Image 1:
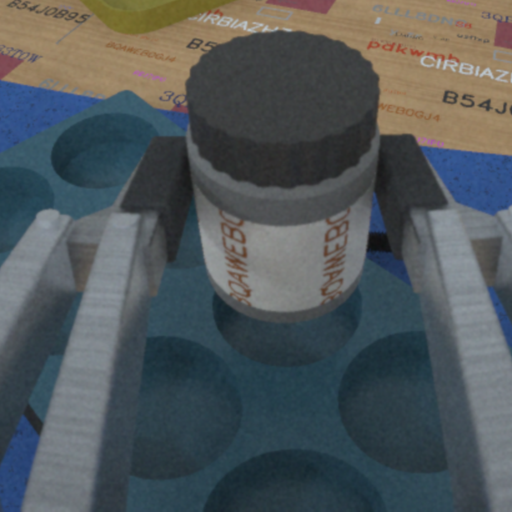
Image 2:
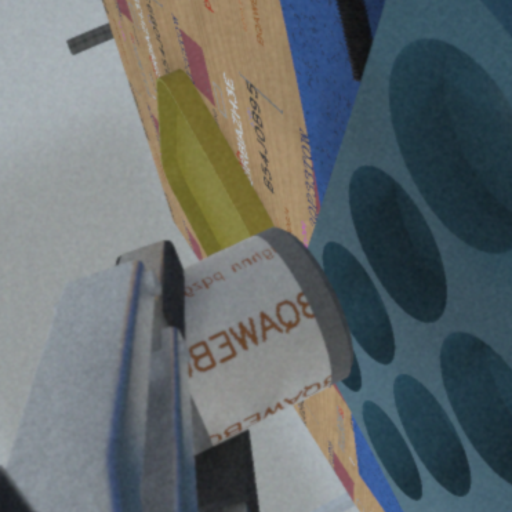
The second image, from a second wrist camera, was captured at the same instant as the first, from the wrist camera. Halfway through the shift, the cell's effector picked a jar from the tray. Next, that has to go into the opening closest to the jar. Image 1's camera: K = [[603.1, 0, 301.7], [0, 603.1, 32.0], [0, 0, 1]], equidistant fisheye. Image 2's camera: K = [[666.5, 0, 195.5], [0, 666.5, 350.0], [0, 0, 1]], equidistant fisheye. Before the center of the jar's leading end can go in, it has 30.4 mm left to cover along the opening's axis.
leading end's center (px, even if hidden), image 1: [284, 261]
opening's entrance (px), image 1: [287, 302]
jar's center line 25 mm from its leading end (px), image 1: [283, 202]
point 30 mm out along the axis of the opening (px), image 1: [286, 246]
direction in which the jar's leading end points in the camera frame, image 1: [-0.01, 0.86, 0.51]
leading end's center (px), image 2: [313, 300]
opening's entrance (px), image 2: [394, 245]
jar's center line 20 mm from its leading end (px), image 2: [247, 333]
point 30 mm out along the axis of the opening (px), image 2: [304, 289]
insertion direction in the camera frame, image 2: [0.89, -0.44, 0.08]
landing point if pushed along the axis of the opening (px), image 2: [406, 254]
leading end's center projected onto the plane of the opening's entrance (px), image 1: [285, 317]
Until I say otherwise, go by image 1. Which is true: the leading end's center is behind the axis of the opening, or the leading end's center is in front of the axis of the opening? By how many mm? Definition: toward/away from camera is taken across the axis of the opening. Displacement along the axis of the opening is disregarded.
6.0 mm in front
